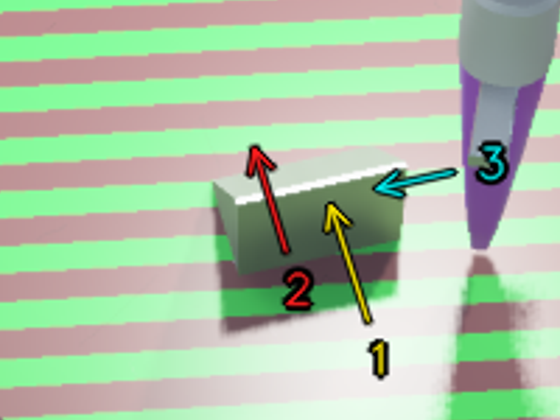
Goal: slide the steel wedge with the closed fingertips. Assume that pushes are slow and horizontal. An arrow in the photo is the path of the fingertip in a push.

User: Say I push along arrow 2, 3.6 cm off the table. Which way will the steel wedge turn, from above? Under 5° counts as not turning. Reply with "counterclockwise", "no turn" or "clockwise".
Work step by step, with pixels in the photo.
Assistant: The push goes from (286, 251) to (254, 149).
In the photo, it goes mostly up.
The center of mass is at (310, 200). Projected to the push's height, it's at (311, 162).
The push's line passes left of the center of mass.
Pushing up, left of the center of mass, turns it clockwise.
Answer: clockwise
